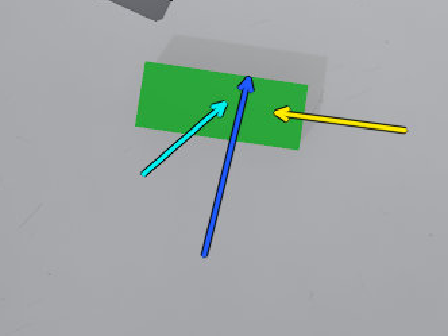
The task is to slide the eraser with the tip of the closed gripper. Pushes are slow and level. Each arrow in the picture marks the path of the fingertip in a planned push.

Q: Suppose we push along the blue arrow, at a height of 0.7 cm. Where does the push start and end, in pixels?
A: From (204, 255) to (248, 78)

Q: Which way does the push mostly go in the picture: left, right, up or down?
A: up

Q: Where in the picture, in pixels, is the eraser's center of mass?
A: (223, 106)

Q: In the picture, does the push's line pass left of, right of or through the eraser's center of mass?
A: Right of it

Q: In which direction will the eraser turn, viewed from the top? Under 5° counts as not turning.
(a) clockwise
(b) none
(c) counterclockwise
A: c
